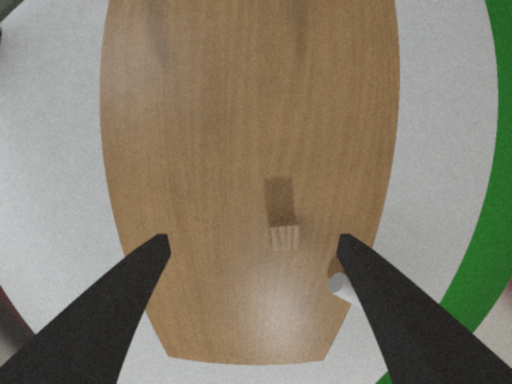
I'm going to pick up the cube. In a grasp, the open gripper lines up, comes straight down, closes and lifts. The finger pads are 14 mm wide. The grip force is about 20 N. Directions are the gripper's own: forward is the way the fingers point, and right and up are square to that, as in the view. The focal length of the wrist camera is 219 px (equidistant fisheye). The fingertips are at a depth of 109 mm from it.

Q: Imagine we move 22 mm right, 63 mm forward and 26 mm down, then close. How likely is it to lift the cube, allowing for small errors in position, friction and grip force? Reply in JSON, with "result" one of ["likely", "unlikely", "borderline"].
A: {"result": "likely"}

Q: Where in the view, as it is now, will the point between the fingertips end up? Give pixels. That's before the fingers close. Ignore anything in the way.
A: [280, 229]

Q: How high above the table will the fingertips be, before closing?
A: 10 mm

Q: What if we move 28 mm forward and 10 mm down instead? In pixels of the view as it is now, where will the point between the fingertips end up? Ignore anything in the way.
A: [253, 234]

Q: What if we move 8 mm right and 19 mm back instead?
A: [272, 270]
